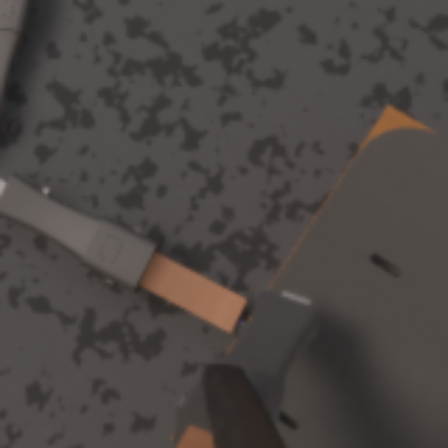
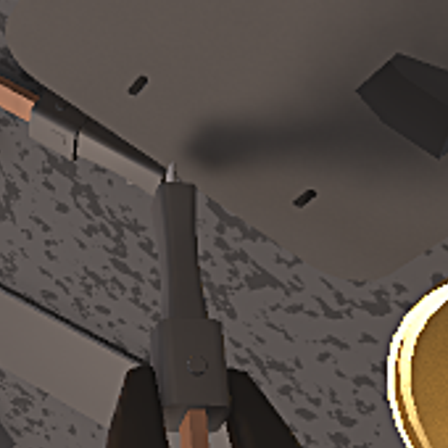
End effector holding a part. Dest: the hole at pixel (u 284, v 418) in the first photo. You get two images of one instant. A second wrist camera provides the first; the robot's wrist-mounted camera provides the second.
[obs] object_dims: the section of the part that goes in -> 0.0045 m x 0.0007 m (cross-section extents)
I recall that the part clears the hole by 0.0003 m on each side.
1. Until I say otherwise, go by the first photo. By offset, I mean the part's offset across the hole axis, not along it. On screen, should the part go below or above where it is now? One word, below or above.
below

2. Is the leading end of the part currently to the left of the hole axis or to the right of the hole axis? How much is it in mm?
Right, 2 mm

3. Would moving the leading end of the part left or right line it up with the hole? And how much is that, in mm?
Left, 2 mm

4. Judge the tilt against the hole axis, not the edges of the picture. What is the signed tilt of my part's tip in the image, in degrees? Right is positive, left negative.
13°

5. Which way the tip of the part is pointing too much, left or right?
It points too much to the right.

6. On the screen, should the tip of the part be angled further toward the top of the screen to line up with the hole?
No

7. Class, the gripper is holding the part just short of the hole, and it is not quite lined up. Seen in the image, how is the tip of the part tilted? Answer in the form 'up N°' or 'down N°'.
up 25°

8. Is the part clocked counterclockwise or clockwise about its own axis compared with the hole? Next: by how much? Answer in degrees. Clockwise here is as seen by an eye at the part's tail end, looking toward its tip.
Counterclockwise, 17°

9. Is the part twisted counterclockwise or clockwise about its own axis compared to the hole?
Counterclockwise

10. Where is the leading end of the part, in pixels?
(297, 297)

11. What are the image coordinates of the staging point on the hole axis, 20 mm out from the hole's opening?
(272, 444)

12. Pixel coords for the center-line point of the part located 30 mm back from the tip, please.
(232, 410)

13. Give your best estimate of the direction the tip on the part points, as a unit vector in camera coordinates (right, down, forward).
[0.50, -0.39, 0.78]

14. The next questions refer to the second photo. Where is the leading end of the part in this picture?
(170, 169)

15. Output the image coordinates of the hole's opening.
(304, 198)

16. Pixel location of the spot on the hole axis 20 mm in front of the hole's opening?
(254, 307)

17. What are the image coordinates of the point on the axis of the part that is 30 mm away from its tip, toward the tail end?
(187, 367)

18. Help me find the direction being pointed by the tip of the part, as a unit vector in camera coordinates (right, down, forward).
[0.03, -0.83, 0.55]

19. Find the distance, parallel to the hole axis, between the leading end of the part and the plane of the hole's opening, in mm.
3 mm

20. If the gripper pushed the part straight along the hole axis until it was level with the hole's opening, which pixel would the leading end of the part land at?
(178, 155)

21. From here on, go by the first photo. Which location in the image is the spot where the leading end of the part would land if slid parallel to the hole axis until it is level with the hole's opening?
(298, 296)
